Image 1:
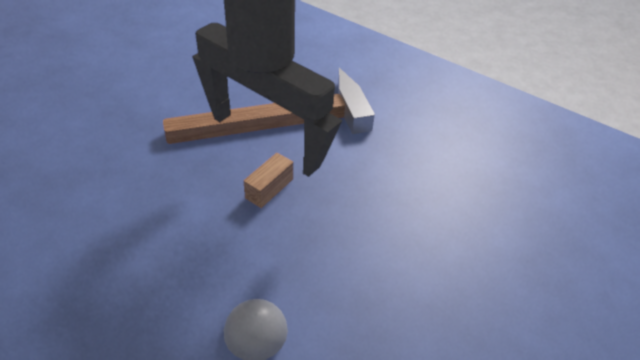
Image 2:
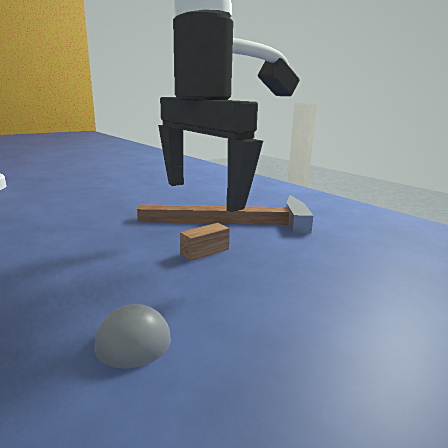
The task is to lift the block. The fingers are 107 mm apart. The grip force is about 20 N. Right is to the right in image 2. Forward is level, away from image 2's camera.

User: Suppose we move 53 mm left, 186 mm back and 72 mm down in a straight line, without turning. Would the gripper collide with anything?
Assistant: Yes.
